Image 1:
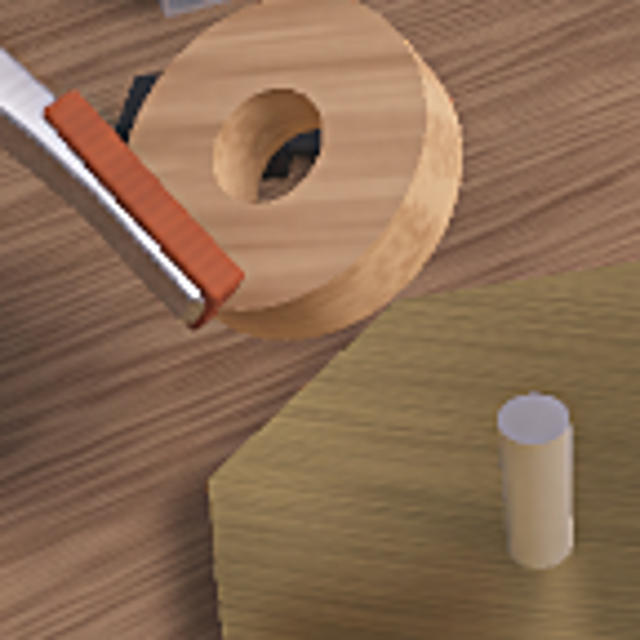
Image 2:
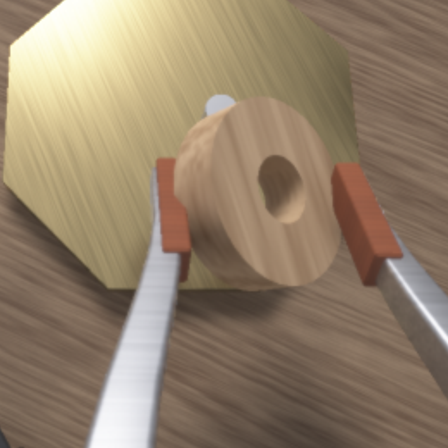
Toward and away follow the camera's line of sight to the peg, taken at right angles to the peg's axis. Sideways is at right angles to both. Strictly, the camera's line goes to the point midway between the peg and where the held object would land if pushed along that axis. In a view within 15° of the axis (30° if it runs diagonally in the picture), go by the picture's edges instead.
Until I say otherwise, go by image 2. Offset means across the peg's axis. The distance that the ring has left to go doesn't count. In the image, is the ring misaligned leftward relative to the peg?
No
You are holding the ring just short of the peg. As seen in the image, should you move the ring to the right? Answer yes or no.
No
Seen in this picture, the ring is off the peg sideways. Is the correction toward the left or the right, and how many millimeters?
Toward the left, 15 mm
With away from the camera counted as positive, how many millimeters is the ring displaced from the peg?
-28 mm
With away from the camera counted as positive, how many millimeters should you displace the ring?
28 mm
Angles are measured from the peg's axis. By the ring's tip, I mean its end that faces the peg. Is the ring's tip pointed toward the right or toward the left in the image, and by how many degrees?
Toward the left, 29°
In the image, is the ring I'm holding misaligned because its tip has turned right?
No
